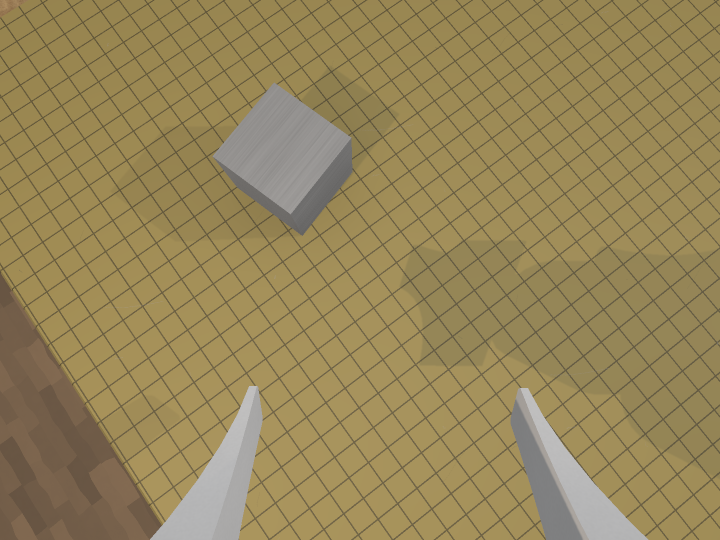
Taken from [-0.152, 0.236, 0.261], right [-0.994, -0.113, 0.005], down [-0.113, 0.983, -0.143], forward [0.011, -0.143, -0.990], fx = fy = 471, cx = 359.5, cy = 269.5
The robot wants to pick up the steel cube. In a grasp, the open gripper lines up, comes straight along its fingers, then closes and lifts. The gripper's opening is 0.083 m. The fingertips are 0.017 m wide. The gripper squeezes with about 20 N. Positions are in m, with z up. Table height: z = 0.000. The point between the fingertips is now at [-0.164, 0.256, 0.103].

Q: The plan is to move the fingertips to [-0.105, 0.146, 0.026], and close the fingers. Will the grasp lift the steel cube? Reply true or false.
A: true

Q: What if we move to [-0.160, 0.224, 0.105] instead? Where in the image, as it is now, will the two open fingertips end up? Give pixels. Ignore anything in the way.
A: [260, 302] and [510, 304]

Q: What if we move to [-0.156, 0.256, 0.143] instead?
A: [194, 419] and [534, 422]

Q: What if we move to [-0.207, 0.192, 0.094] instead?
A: [409, 231] and [636, 233]

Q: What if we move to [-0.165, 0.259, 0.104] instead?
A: [260, 411] and [516, 413]
